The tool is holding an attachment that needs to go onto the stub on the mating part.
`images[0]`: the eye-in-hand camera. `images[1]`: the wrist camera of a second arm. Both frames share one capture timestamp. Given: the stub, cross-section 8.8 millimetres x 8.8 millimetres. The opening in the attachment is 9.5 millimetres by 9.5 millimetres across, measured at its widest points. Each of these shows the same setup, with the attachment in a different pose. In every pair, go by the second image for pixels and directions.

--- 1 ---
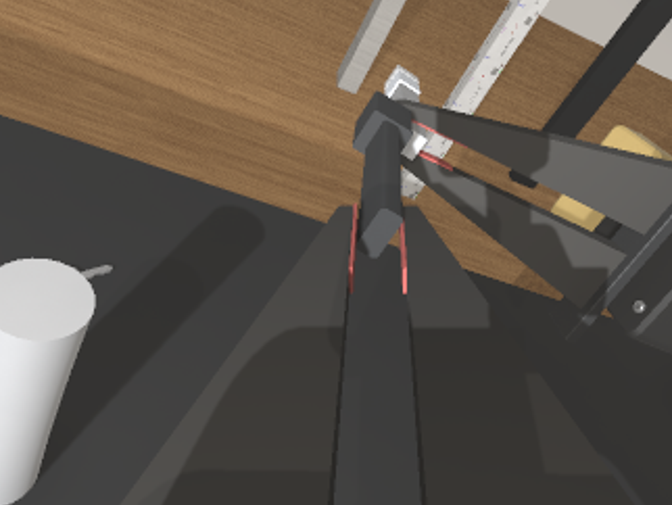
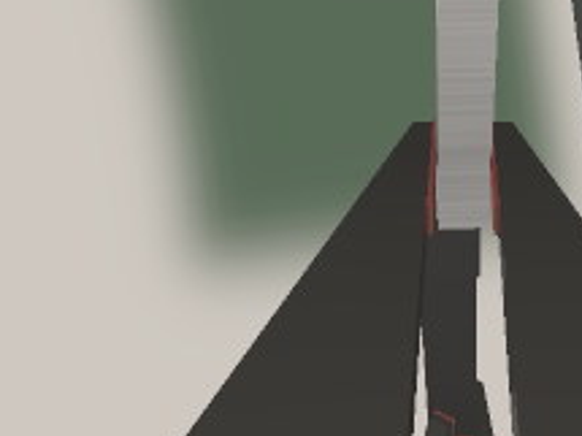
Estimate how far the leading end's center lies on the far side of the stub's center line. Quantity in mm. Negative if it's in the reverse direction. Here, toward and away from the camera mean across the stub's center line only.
12.1
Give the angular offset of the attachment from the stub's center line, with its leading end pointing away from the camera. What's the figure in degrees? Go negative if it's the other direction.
0

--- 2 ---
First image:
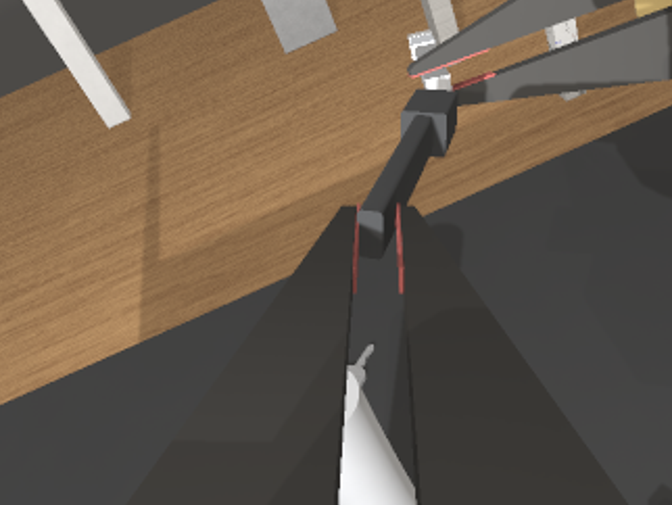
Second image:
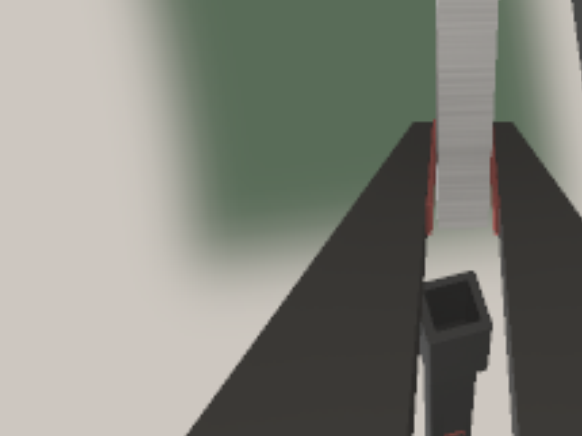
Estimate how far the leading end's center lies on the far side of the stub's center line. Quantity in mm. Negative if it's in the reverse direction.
3.6
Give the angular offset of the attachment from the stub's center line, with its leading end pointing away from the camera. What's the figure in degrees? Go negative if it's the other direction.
-16

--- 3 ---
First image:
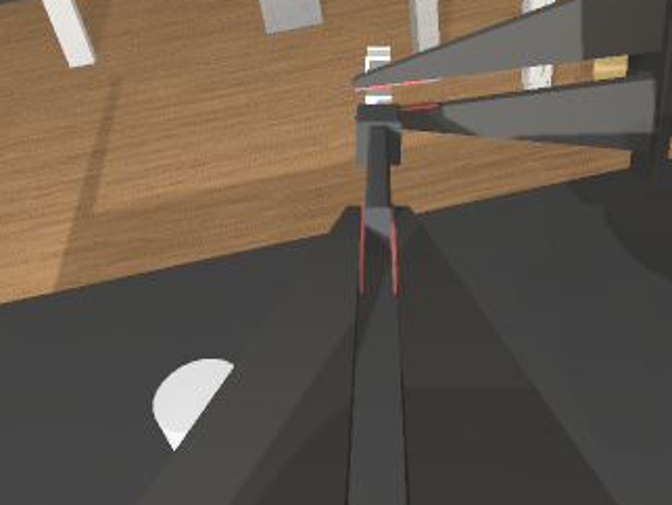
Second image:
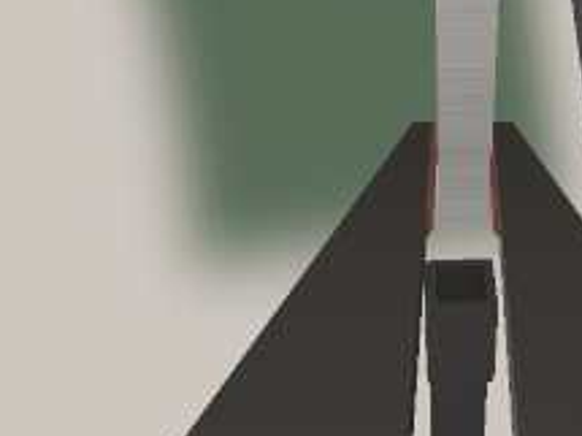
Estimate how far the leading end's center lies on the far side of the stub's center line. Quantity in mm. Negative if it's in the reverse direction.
0.0
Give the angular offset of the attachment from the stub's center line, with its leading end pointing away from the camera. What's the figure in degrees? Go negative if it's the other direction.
0

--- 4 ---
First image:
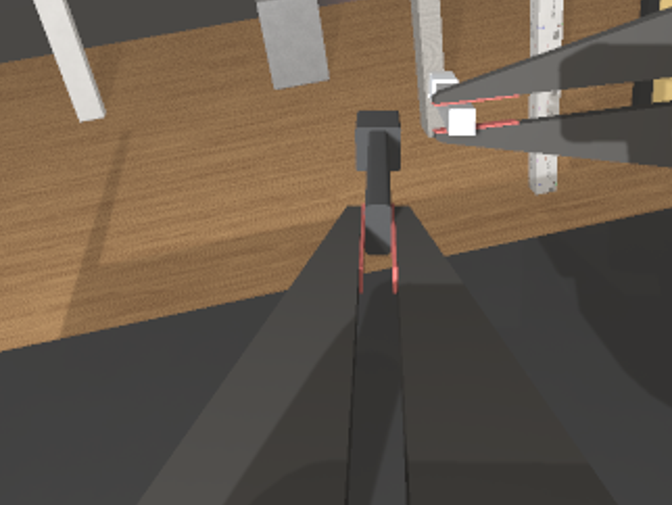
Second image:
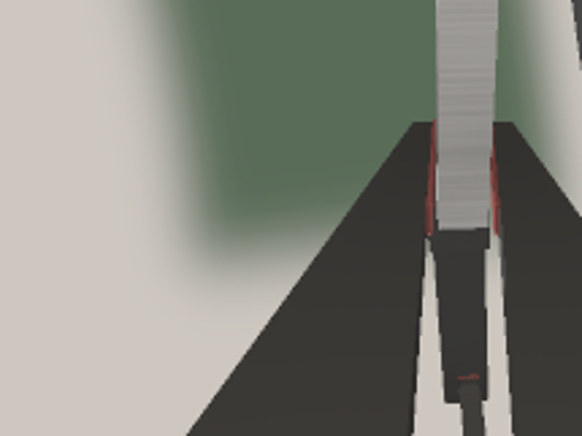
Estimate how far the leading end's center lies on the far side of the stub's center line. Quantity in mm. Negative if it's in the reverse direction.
28.9
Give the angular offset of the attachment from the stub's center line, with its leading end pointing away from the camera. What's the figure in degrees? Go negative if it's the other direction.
0
